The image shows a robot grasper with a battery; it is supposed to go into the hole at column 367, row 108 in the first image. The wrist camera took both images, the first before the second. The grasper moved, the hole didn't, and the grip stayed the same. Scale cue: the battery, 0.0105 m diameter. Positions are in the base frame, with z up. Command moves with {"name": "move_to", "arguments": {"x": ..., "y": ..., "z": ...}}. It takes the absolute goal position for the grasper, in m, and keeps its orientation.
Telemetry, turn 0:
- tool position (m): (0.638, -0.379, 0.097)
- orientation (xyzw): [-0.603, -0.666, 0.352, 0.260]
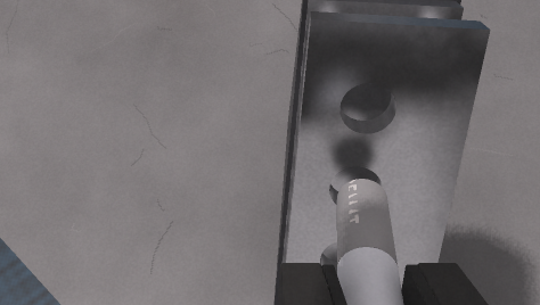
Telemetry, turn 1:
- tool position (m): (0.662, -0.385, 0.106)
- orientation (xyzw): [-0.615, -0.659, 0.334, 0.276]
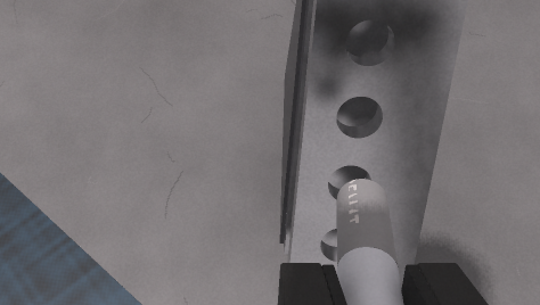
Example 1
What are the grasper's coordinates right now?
(0.662, -0.385, 0.106)

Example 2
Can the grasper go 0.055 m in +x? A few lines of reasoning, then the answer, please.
Now at (0.662, -0.385, 0.106)
Move by (0.055, 0.000, 0.000)
x: 0.662 + 0.055 = 0.717
y: -0.385 + 0.000 = -0.385
z: 0.106 + 0.000 = 0.106
=> {"name": "move_to", "arguments": {"x": 0.717, "y": -0.385, "z": 0.106}}
